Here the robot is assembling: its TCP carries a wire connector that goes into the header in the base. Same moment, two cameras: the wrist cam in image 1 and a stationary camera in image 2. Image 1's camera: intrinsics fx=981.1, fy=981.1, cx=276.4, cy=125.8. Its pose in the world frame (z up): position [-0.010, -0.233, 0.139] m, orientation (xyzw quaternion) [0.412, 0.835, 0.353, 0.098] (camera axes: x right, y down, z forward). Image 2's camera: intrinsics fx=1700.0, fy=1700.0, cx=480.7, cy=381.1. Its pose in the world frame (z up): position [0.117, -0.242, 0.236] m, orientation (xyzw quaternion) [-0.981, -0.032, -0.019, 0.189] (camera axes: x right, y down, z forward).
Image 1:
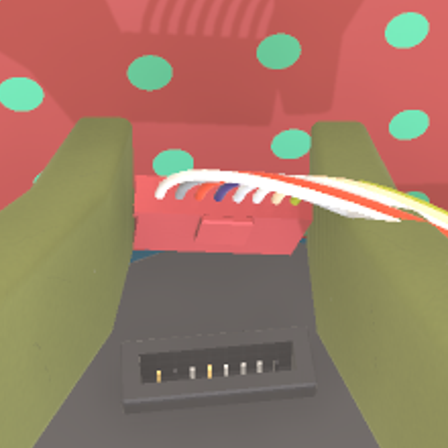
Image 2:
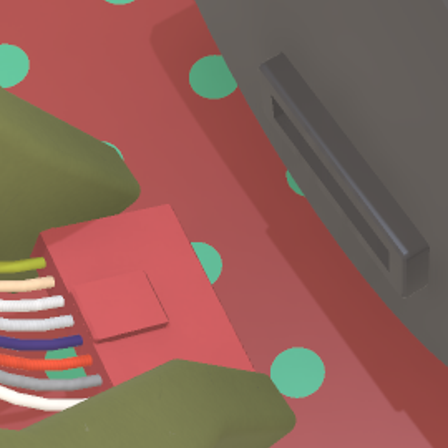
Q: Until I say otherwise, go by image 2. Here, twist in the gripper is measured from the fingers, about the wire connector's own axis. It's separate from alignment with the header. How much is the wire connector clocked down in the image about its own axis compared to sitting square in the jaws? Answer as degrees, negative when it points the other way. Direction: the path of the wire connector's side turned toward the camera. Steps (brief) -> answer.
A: Across its leading end, its midline runs from (166, 214) to (251, 381)
Square in the fingers, that would run from (166, 213) to (250, 383)
So it's rolled about 1° up in the image
So: -1

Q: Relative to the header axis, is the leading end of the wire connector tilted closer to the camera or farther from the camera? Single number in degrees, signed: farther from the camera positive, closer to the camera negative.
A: +19

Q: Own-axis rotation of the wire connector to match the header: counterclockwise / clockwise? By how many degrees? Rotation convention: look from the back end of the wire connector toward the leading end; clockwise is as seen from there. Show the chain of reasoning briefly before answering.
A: Across its leading end, its midline runs from (166, 214) to (251, 381)
Matched to the header, that would run from (164, 218) to (252, 378)
So it's rolled about 4° clockwise
So: 4° counterclockwise

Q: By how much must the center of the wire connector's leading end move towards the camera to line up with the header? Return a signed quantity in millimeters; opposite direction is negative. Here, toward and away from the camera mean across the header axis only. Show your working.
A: Image 2: leading end at (207, 296), header at (330, 183)
Image 1: leading end at (212, 237), header at (217, 361)
Let g be the gap along the axis, d the offset away from image 2's camera, and s the offset downward in image 2
s ≈ 4.7 mm
In image 2 it looks 21.8 mm out along the axis: 0.97 g + 0.24 d = 21.8
In image 1 it looks 20.8 mm out along the axis: 0.56 g + 0.77 d + 0.29 s = 20.8
Solving: g = 19.8 mm, d = 10.9 mm
So: +10.9
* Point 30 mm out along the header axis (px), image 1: (216, 250)
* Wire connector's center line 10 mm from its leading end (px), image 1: (220, 217)
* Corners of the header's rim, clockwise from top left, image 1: (138, 354), (292, 341), (297, 369), (139, 383)
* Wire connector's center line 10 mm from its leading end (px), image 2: (140, 313)
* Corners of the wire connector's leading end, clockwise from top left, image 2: (171, 203), (257, 371), (244, 391), (160, 225)
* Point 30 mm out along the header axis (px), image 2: (130, 300)
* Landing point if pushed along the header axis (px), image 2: (332, 223)
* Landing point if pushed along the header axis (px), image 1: (213, 308)
